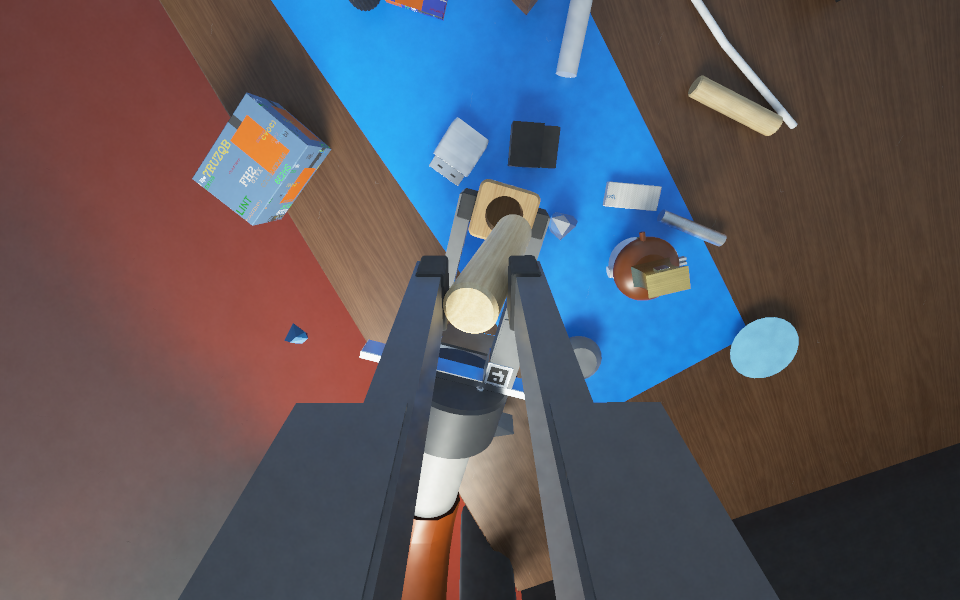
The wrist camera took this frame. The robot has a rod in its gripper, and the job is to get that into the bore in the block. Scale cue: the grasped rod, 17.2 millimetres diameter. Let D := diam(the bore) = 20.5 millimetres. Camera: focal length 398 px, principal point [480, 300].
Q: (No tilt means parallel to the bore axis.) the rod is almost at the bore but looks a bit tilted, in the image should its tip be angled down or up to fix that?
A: its tip should be angled down.
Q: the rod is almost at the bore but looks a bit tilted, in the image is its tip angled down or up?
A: its tip is angled up.
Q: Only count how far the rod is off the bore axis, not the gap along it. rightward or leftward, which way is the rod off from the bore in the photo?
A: rightward
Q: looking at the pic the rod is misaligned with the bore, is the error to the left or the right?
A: to the right
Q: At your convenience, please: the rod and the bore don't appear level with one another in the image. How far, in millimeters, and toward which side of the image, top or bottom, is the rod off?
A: Toward the bottom, 5 mm
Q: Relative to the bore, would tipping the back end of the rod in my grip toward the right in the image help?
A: Yes
